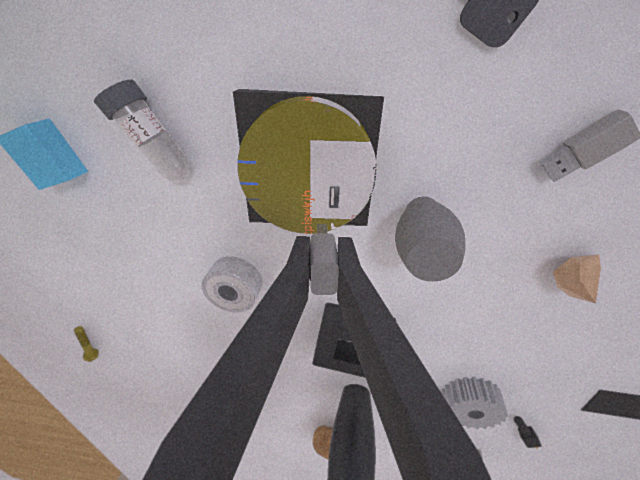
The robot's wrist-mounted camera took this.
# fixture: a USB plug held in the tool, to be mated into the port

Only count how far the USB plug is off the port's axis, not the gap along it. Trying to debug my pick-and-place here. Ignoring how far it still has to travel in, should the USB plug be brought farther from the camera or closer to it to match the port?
Closer
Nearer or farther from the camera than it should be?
farther
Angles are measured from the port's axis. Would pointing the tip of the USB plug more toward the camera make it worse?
No
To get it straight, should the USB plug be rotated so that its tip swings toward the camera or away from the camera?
Toward the camera
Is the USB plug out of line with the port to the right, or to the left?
left
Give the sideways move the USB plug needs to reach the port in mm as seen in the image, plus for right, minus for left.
+6.2 mm
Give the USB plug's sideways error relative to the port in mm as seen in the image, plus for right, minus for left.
-6.2 mm
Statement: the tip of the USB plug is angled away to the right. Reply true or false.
false
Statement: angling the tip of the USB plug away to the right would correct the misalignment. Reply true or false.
true
